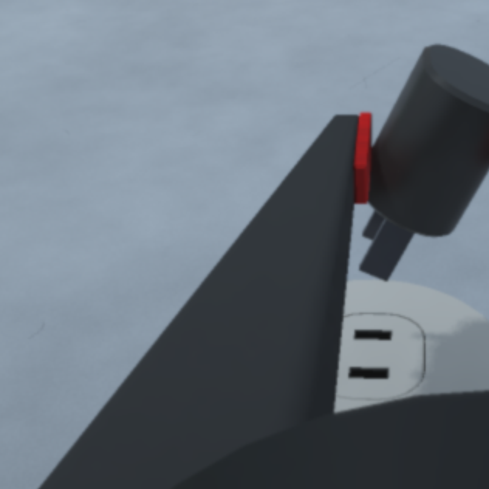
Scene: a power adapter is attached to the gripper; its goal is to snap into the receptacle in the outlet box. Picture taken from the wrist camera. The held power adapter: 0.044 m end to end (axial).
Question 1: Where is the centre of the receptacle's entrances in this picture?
(371, 353)
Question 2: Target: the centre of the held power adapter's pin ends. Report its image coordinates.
(373, 257)
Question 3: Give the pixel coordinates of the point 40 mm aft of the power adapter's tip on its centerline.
(463, 94)
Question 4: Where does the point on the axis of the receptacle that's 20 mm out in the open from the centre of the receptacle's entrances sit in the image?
(369, 273)
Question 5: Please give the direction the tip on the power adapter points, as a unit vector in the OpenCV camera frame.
[-0.44, 0.83, 0.34]
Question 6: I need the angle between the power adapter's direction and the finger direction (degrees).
89°
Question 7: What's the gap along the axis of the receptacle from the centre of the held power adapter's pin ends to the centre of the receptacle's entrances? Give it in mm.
23.2 mm
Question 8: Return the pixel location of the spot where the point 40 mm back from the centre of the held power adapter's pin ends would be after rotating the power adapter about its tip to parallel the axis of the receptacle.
(370, 73)
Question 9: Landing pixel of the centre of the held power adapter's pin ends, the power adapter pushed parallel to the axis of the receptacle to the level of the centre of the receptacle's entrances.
(375, 350)
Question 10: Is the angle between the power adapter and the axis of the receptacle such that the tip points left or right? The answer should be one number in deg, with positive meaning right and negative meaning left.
-26
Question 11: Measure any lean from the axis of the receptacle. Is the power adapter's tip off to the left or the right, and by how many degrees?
The left, 26°
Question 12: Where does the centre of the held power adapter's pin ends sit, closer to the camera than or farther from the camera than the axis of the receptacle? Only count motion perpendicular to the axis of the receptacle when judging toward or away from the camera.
farther
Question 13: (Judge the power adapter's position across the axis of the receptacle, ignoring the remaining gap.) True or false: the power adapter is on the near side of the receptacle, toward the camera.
False
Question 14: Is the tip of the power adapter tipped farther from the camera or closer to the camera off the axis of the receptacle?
farther
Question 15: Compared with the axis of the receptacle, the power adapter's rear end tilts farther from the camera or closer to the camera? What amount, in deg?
closer, 2°
